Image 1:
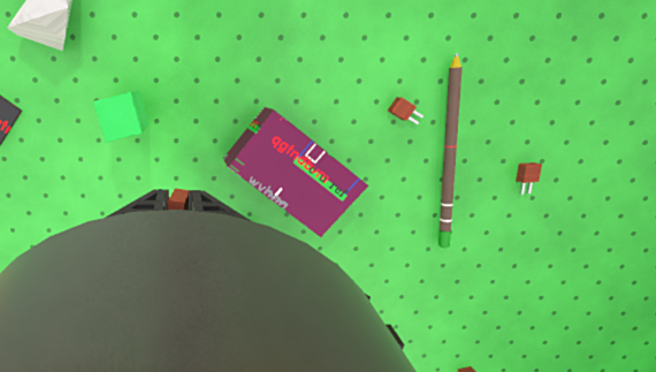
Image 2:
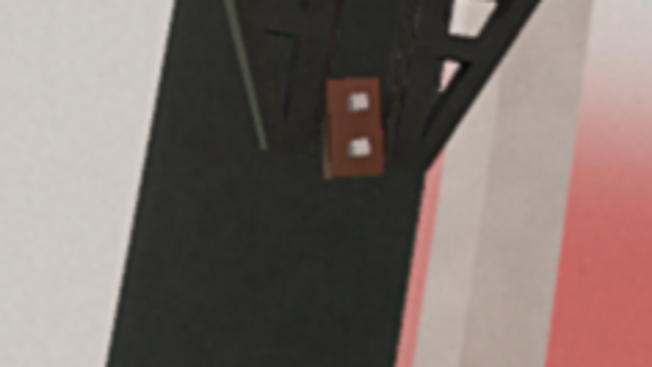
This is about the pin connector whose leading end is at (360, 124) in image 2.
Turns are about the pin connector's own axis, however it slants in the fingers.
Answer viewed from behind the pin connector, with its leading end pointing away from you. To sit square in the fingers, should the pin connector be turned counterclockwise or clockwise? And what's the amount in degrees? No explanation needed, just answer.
counterclockwise, 11 degrees
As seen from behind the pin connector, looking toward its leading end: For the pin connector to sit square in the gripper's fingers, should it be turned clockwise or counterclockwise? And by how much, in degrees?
counterclockwise, 11 degrees
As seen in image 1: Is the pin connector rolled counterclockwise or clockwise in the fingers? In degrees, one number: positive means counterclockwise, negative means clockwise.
-11
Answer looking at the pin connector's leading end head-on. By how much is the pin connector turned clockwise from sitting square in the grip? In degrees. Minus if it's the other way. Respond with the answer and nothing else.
-11
